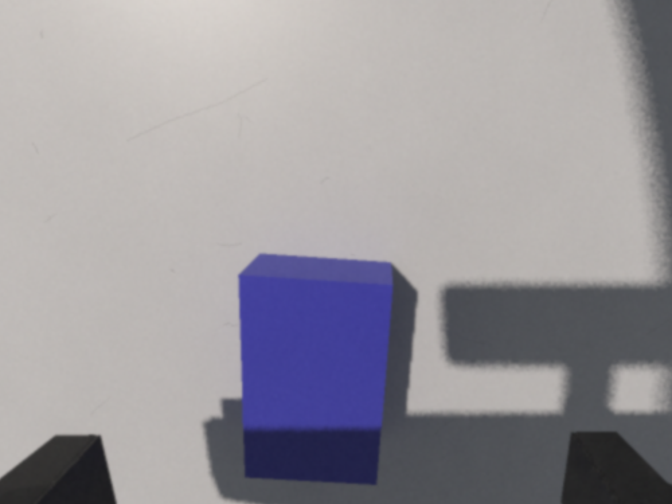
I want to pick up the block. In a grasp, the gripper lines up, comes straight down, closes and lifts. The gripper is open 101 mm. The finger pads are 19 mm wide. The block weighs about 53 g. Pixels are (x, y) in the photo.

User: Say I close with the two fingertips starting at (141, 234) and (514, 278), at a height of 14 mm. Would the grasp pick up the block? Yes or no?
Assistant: Yes
